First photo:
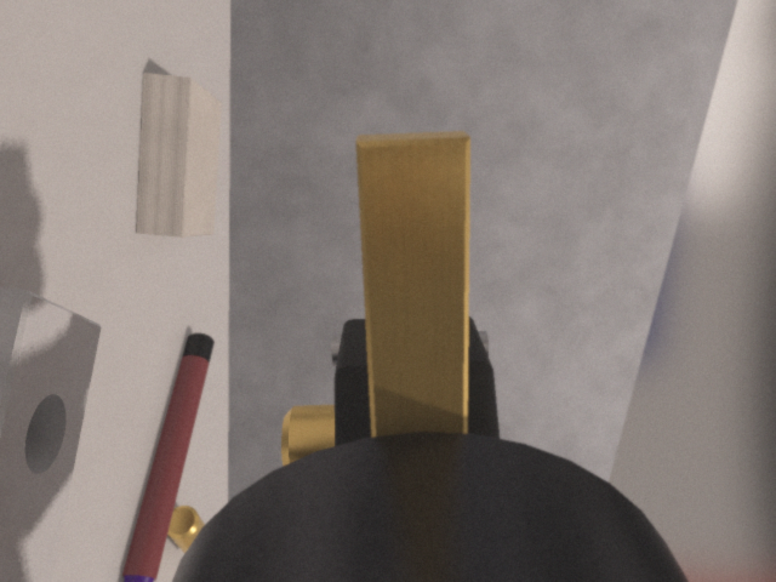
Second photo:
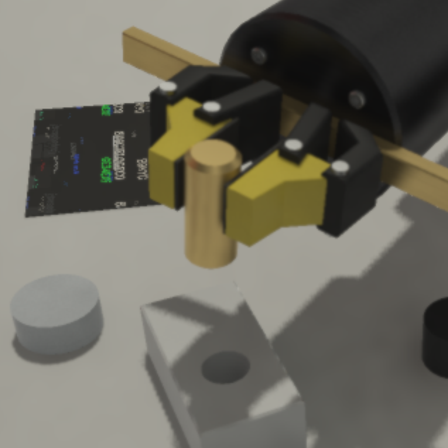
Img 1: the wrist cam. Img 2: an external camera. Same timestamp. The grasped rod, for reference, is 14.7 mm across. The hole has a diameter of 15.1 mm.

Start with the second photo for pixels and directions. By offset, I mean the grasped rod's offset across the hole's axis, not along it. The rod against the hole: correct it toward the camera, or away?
away

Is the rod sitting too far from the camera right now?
No

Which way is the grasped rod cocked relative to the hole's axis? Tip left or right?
left

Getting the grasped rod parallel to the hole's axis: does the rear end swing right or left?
left

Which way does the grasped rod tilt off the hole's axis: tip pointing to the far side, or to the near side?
far side

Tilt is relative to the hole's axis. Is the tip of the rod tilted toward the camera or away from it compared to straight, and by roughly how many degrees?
Away from the camera, 5°
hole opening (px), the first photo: (46, 433)
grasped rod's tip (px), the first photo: (286, 443)
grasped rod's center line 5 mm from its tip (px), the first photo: (311, 442)
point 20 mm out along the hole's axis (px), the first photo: (151, 441)
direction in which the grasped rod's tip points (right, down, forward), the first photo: [-1.00, 0.04, 0.00]
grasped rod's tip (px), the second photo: (210, 255)
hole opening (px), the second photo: (225, 367)
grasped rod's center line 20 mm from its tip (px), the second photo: (212, 201)
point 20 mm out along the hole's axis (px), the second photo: (220, 319)
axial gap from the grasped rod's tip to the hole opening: 46 mm
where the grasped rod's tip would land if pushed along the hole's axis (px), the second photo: (223, 371)
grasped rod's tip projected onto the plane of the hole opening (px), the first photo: (51, 425)
